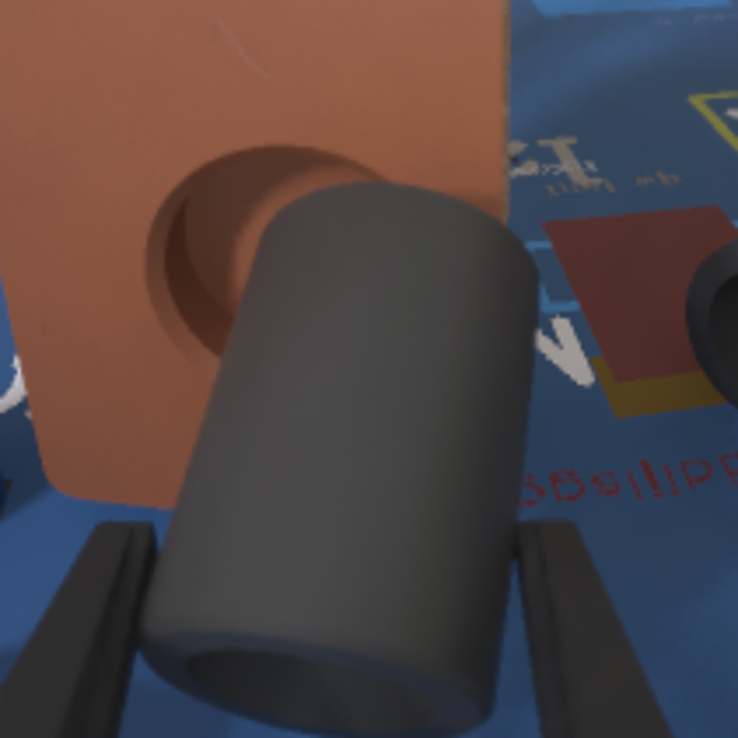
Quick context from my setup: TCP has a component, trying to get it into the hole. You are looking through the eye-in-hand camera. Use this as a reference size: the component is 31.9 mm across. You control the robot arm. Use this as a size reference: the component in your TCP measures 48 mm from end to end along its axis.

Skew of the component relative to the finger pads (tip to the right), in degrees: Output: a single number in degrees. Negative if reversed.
10
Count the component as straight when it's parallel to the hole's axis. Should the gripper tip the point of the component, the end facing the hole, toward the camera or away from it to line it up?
Away from it
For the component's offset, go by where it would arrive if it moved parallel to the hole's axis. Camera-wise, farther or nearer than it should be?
Nearer
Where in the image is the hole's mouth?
(294,287)
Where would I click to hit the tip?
(397,280)
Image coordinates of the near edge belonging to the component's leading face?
(427,188)
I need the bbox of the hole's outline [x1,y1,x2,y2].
[160, 162, 432, 397]
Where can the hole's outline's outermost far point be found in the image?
(269,392)
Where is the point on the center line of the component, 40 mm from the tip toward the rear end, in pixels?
(327,613)
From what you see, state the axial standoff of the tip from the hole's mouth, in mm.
6.8 mm
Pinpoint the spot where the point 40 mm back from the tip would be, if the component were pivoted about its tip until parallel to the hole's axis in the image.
(353,526)
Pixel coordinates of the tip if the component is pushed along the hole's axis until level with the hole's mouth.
(402,251)
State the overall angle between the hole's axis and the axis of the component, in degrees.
21 degrees
